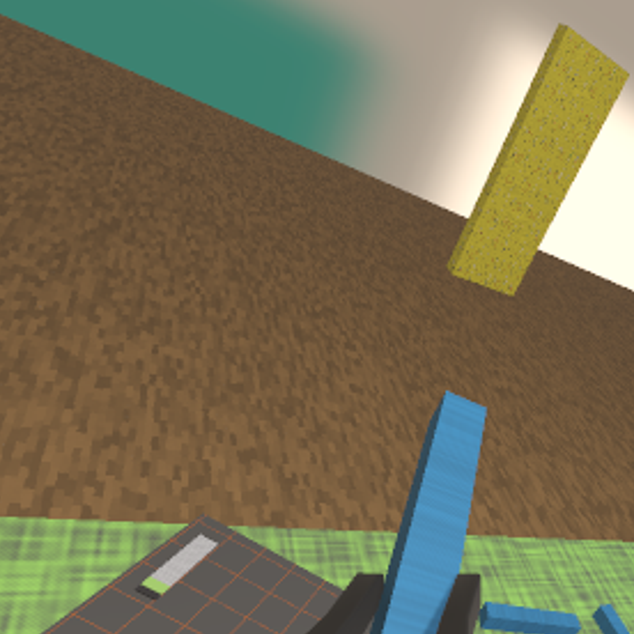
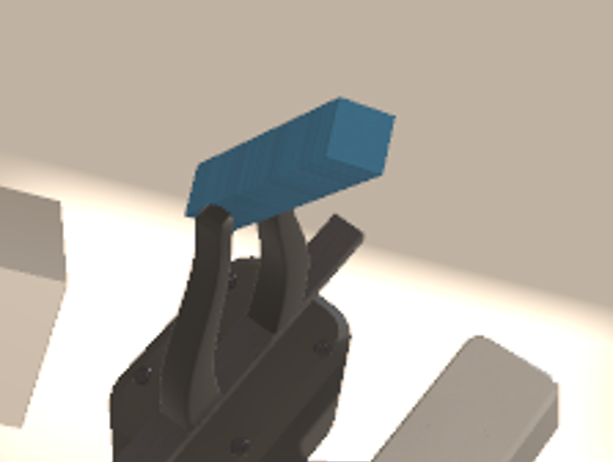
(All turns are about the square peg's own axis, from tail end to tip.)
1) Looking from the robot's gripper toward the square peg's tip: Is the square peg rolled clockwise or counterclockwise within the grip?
clockwise
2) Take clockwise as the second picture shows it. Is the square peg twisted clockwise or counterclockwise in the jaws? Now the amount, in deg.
counterclockwise, 29 deg
